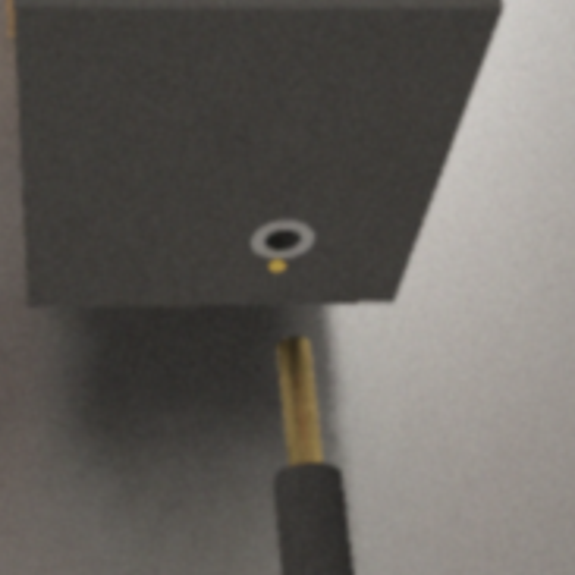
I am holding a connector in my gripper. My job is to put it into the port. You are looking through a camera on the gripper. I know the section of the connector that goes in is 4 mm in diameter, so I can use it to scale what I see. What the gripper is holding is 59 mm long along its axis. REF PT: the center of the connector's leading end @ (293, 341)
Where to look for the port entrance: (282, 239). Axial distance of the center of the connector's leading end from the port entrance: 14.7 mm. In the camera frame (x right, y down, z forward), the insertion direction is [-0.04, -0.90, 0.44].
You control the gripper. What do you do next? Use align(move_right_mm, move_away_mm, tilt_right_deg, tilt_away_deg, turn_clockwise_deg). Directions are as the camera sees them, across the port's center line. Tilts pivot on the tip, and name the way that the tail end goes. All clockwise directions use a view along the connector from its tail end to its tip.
align(0.0, 0.0, 0, 0, 0)
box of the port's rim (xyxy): [263, 228, 301, 250]
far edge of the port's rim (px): (283, 250)
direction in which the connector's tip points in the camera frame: [-0.04, -0.90, 0.44]
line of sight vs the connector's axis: 58.9°
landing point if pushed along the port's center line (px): (282, 239)
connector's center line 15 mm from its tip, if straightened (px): (304, 454)
